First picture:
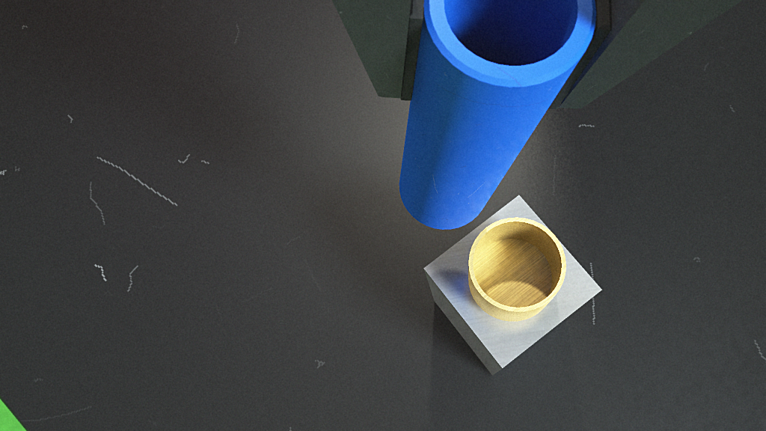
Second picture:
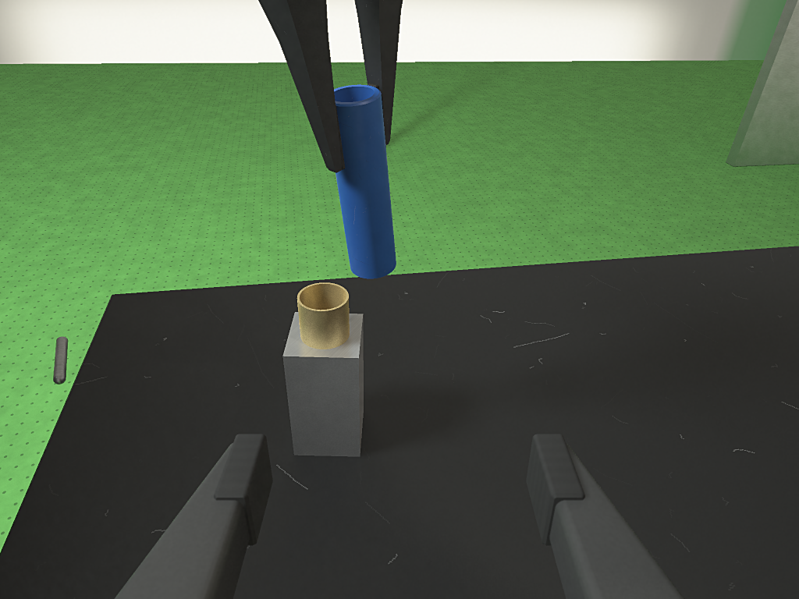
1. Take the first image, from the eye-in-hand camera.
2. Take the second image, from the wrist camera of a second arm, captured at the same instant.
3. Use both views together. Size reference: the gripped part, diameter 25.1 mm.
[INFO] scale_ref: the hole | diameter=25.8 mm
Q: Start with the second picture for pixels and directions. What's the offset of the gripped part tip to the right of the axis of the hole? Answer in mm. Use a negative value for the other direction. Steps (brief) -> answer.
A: Bottom at [373, 264], hole at [323, 296]
Gap along the axis ≈ 18.3 mm
Pushed straight in, it lands at [373, 292]
Its miss has a component of 50.2 px to the right
Scale that way ≈ 1.8 px/mm
Offset = 50.2 / 1.8 = 27.9 mm
So: 27.9
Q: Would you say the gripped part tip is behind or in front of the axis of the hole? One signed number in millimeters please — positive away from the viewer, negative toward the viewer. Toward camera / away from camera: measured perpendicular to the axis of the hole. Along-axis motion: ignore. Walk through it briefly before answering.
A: Bottom at [373, 264], hole at [323, 296]
Gap along the axis ≈ 18.3 mm
Pushed straight in, it lands at [373, 292]
Its miss has a component of 2.4 px away from the viewer
Scale that way ≈ 1.0 px/mm
Offset = 2.4 / 1.0 = 2.4 mm
So: 2.4
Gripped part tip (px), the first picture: [443, 185]
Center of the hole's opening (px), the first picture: [516, 263]
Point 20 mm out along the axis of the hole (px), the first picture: [522, 249]
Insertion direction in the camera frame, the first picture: [0.12, 0.26, 0.96]
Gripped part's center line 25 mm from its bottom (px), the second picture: [368, 225]
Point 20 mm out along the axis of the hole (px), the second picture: [321, 265]
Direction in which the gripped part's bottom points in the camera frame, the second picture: [0.07, 0.77, 0.64]
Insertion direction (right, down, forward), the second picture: [-0.03, 0.83, 0.56]
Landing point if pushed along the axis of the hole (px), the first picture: [445, 204]
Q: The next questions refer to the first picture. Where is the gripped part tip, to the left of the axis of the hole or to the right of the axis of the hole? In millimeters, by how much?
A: 20.4 mm left
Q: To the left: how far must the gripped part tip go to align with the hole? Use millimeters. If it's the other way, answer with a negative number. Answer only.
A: -20.4
